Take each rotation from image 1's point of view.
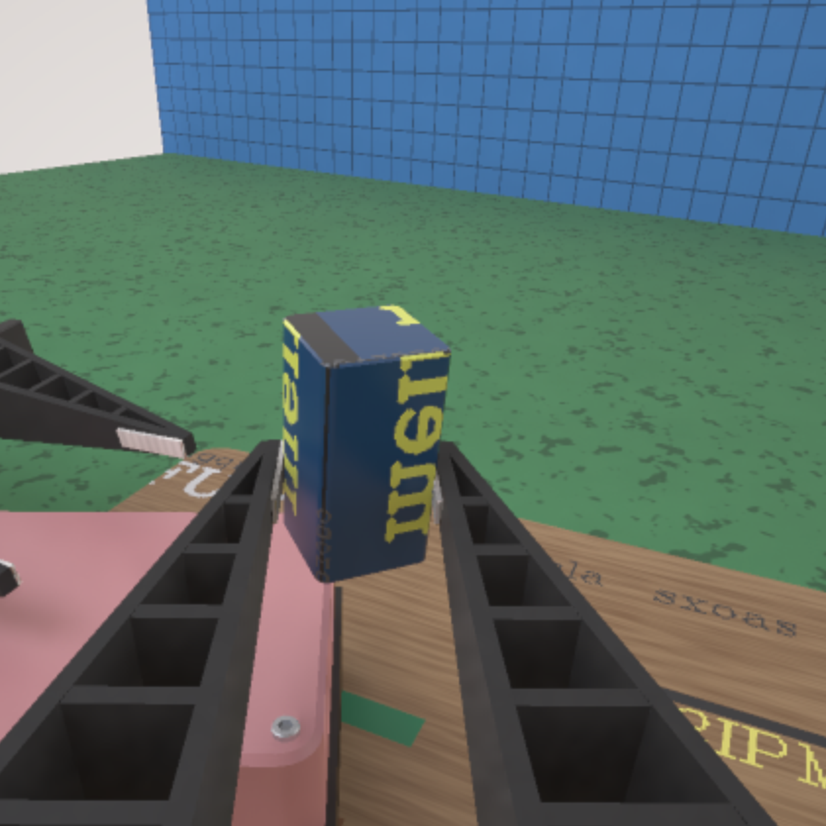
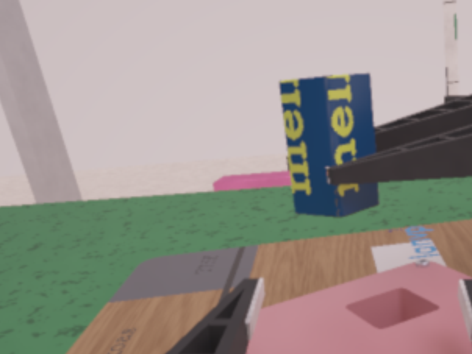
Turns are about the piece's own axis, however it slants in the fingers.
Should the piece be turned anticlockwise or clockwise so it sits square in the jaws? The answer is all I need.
Clockwise
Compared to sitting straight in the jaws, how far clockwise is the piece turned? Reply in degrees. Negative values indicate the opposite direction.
-22.6
